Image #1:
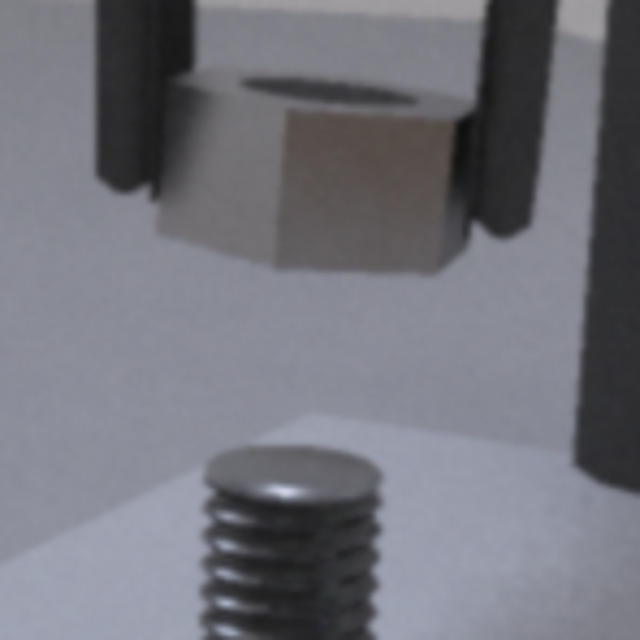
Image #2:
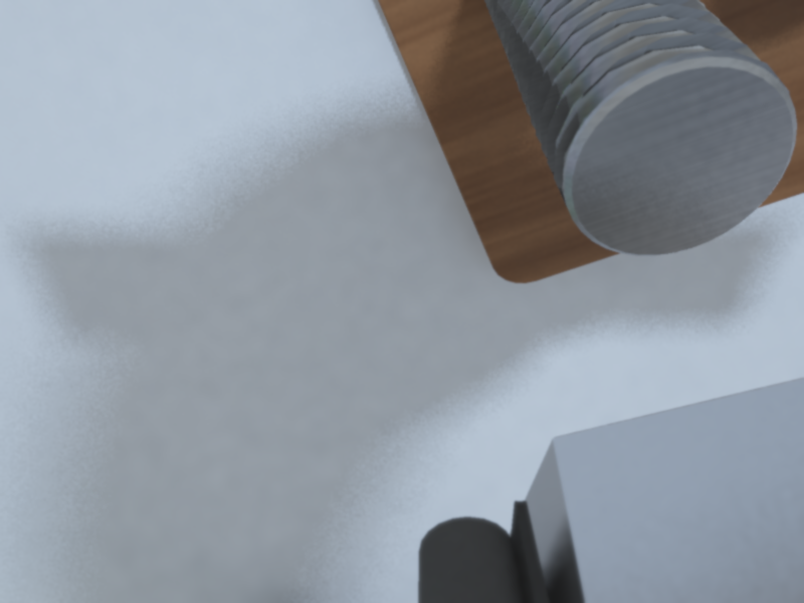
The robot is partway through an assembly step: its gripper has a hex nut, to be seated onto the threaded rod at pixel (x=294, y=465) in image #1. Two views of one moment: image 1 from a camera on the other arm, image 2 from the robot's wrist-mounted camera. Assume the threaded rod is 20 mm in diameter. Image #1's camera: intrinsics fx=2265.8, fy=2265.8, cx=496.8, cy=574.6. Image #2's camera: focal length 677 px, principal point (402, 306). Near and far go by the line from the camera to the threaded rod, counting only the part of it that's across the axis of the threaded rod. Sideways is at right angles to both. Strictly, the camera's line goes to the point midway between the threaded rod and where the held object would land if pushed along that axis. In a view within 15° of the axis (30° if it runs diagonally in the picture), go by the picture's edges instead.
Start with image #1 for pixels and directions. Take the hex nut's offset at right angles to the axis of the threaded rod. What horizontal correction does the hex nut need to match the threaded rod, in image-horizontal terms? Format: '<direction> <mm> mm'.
left 1.3 mm
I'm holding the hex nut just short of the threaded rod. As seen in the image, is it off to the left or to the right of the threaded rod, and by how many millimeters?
To the right, 1.3 mm
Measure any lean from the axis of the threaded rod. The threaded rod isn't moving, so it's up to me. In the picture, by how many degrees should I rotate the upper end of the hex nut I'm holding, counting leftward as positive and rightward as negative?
2°
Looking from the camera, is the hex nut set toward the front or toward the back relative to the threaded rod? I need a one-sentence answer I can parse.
It is set toward the back.
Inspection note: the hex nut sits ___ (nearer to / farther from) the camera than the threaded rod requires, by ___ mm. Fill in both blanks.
Farther from, 19.9 mm
